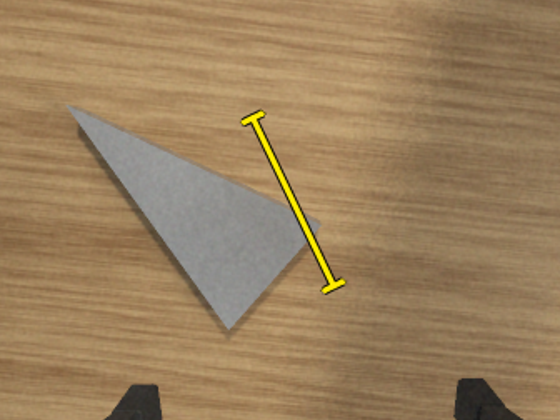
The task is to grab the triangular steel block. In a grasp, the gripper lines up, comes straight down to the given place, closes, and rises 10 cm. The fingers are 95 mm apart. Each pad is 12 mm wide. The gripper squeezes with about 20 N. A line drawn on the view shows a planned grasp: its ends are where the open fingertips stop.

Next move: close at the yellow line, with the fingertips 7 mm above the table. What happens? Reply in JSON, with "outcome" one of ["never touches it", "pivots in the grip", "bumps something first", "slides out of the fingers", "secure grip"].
{"outcome": "slides out of the fingers"}
